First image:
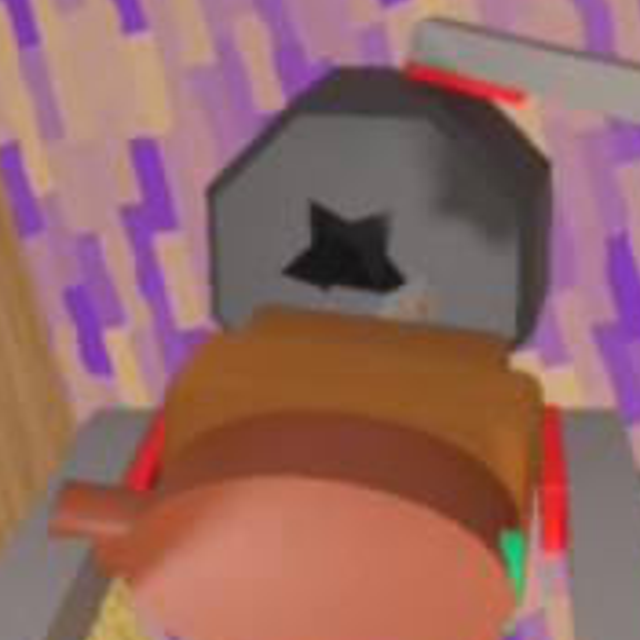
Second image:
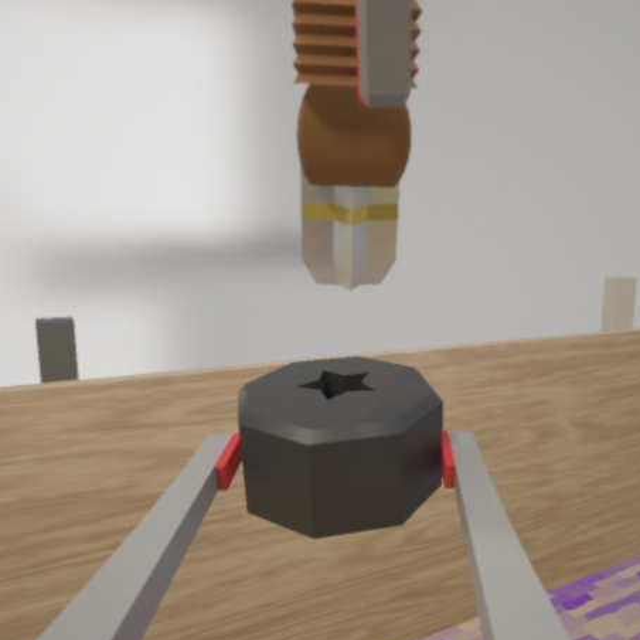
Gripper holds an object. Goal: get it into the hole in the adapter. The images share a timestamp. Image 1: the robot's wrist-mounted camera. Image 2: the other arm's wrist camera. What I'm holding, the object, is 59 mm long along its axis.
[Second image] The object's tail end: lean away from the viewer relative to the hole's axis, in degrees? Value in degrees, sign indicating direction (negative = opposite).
-5
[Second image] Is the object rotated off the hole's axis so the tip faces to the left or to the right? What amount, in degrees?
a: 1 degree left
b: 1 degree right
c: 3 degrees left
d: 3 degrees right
c
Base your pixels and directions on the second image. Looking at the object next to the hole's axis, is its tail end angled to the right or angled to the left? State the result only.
right
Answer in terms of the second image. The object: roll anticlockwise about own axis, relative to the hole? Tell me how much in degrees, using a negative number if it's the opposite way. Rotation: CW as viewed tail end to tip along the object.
16
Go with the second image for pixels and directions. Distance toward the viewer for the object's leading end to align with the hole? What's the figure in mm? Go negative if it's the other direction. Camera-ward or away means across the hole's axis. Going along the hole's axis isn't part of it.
-12
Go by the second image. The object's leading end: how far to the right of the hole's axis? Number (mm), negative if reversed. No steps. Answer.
3
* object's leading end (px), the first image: (399, 327)
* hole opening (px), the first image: (347, 260)
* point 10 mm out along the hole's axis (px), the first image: (328, 285)
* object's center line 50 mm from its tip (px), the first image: (334, 527)
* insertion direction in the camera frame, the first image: [0.15, -0.25, 0.96]
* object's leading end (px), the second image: (348, 280)
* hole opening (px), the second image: (338, 383)
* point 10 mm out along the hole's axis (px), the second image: (336, 340)
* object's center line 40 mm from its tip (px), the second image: (351, 49)
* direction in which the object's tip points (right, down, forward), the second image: [-0.04, 0.92, 0.39]
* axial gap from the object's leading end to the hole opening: 26 mm
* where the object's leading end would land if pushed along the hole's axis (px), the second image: (352, 404)
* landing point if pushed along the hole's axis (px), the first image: (440, 256)
